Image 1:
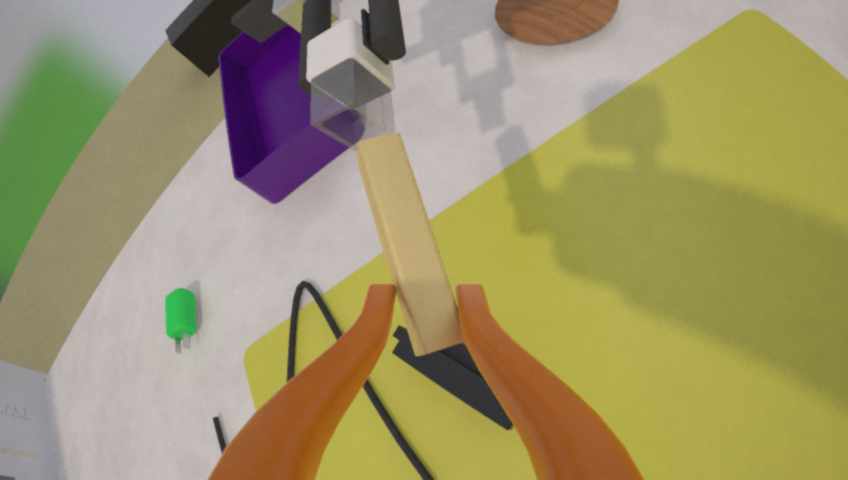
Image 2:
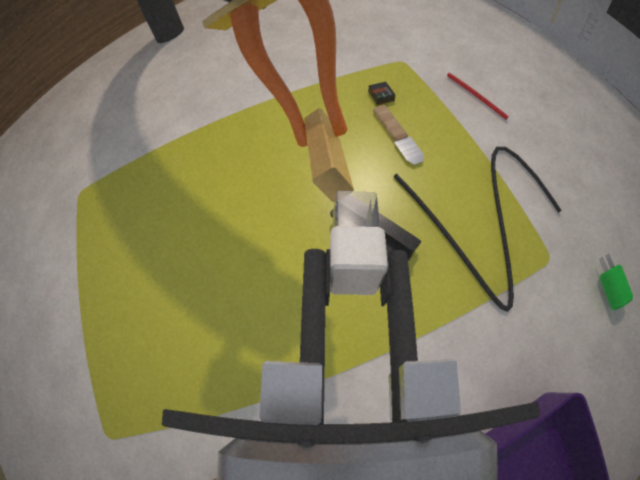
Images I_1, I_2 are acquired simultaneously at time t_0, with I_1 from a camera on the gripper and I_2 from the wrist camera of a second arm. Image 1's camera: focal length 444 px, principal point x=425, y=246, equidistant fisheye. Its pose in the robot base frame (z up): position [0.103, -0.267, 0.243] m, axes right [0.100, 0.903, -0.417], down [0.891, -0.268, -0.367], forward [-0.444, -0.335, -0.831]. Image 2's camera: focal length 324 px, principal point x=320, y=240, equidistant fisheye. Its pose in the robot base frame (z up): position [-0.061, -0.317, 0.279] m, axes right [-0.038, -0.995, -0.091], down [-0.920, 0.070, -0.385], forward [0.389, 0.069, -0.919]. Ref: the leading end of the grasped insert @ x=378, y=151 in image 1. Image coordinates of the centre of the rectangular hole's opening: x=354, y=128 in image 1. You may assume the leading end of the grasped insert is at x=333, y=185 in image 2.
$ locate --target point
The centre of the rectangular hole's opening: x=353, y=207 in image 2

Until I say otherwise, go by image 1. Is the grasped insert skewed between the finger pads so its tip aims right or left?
left
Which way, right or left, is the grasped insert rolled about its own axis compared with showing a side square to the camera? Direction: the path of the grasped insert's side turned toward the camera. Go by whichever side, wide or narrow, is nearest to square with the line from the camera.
right
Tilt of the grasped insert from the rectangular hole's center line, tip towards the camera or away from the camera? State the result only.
towards
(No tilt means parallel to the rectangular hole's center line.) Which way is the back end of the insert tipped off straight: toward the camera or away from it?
The back end is tipped away from the camera.
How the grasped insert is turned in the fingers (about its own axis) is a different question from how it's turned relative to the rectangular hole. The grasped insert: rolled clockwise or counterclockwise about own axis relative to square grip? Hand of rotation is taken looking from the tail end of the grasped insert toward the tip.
clockwise
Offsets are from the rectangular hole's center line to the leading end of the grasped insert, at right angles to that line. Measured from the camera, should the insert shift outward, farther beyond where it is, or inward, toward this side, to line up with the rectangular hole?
Outward
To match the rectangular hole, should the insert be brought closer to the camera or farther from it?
Farther
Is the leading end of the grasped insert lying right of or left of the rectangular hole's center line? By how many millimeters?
6.9 mm right
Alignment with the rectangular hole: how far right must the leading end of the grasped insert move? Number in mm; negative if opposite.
-6.9
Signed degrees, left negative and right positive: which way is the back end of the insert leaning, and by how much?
+11°
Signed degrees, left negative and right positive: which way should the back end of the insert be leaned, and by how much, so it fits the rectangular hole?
-11°
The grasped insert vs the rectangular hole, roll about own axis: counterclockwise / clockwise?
clockwise
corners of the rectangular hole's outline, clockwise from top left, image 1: x=318, y=124, x=352, y=108, x=387, y=133, x=355, y=147
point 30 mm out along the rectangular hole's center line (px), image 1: x=359, y=215
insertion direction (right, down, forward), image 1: [-0.12, -0.95, 0.29]
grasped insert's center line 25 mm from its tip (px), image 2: x=327, y=155
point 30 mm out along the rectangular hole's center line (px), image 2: x=351, y=160
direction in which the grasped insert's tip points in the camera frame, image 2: [0.10, 0.76, -0.65]
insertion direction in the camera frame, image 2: [-0.02, 0.85, -0.52]
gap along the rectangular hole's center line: 12.1 mm
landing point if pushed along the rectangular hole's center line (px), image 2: x=333, y=206
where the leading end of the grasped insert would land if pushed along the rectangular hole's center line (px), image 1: x=375, y=117
